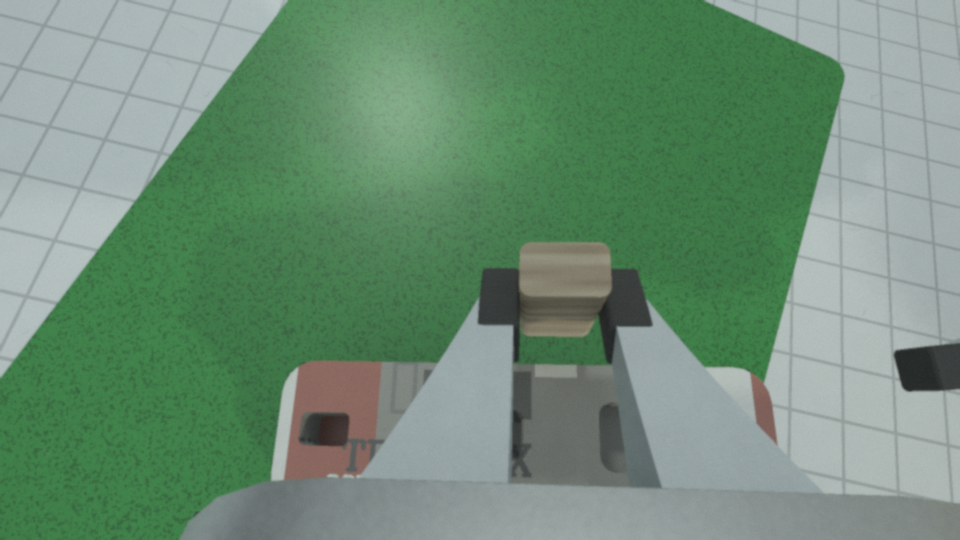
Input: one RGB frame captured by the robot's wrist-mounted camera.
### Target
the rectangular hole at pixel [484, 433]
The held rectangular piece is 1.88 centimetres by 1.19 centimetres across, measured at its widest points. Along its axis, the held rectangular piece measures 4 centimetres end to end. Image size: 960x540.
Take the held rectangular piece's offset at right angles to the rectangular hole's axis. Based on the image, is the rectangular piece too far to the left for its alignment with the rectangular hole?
No

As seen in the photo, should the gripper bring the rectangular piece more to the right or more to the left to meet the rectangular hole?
It should bring it more to the left.

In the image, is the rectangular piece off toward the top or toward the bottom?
Top

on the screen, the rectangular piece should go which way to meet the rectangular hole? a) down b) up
a

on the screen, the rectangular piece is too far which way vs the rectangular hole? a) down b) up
b
